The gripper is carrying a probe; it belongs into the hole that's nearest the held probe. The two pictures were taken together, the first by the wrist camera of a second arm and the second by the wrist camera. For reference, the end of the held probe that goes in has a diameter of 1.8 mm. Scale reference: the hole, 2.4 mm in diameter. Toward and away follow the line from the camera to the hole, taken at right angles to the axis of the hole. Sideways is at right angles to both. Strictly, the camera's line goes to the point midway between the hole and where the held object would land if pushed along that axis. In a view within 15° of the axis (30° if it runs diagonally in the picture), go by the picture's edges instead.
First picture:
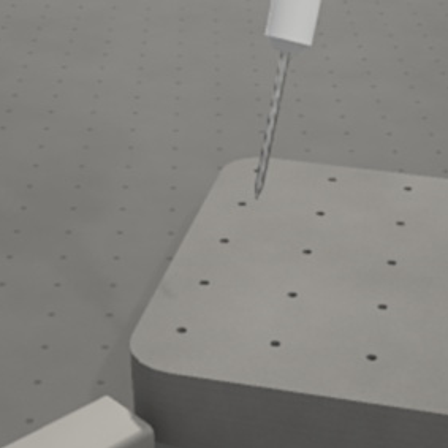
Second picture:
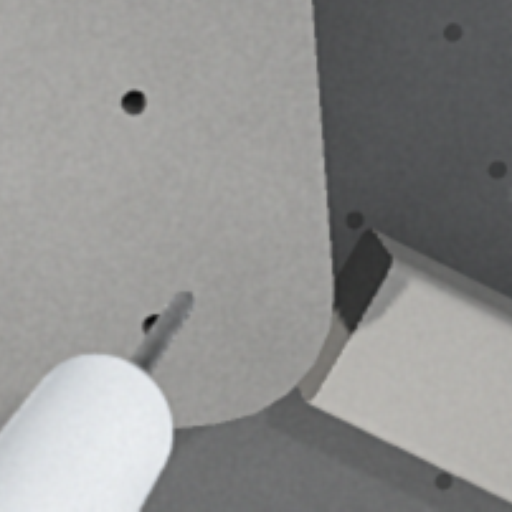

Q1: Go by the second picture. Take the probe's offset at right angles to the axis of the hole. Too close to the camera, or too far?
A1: Too far.
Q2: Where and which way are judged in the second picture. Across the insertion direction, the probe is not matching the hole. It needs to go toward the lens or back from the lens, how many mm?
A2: Toward the lens, 5 mm.
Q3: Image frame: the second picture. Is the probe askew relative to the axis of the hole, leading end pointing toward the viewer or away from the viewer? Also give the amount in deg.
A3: Away, 12 deg
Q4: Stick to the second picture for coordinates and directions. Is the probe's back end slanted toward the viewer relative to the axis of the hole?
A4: Yes
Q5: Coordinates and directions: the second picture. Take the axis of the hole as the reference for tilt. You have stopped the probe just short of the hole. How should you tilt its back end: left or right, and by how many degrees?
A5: Right, 16°
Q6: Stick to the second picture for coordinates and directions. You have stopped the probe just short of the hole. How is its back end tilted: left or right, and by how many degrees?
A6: Left, 16°
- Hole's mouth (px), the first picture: [275, 343]
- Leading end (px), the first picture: [256, 199]
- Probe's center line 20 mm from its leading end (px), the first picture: [277, 93]
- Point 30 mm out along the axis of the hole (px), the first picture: [282, 219]
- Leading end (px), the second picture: [190, 293]
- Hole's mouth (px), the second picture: [134, 102]
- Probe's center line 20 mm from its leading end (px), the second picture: [133, 376]
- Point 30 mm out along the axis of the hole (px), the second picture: [183, 206]
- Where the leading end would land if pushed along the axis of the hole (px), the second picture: [135, 162]
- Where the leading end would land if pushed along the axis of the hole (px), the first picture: [250, 339]
